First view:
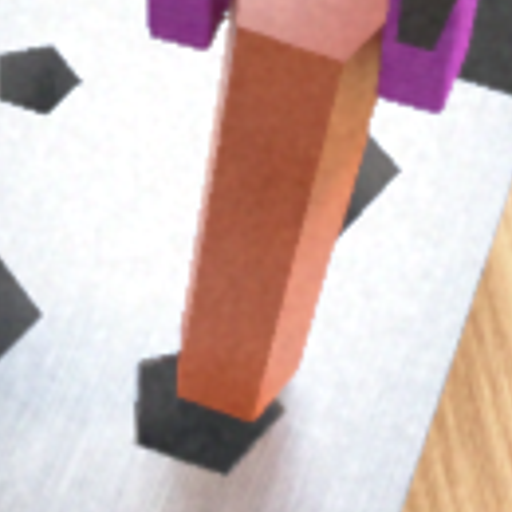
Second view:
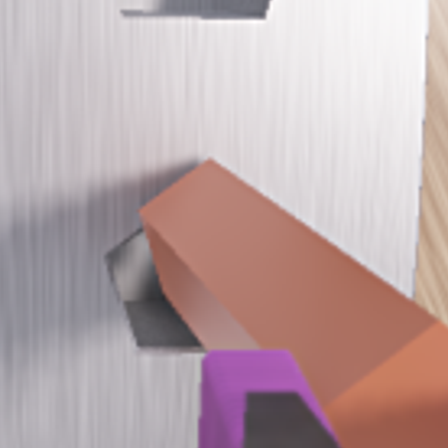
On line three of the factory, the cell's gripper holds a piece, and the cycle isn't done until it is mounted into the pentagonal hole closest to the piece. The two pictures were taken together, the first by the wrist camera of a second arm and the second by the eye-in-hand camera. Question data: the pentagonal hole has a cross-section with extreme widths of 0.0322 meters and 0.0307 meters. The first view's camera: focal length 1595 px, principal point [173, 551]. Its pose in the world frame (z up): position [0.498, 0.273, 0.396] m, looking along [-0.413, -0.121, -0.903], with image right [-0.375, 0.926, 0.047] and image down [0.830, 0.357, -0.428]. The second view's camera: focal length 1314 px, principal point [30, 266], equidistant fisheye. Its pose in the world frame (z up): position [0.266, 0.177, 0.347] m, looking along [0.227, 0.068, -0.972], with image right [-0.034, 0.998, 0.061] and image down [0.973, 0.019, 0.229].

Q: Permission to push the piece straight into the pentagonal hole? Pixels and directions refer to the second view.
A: Not yet. Tilt the piece's back end 2° to the left, pivoting on its tip. Shift the piece 2.9 mm to the left and 10.6 mm toward the bottom of the picture. Then guide it straight in.
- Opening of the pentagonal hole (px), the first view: [202, 406]
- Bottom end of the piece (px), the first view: [232, 364]
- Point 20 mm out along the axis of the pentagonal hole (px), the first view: [208, 356]
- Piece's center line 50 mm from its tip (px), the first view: [262, 229]
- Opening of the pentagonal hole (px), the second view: [189, 282]
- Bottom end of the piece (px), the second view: [208, 232]
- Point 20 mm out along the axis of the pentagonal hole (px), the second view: [208, 308]
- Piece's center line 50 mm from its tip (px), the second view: [279, 300]
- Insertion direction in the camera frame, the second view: [-0.06, -0.23, 0.97]
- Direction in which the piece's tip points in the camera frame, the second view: [-0.10, -0.24, 0.97]
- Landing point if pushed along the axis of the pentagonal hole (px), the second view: [205, 229]
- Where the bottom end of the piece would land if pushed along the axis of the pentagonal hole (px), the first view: [231, 371]
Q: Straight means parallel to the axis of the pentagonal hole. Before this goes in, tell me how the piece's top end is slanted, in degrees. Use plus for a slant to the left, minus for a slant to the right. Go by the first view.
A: -2°
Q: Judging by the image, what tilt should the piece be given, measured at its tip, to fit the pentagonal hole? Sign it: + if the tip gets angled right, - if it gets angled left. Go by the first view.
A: 2°
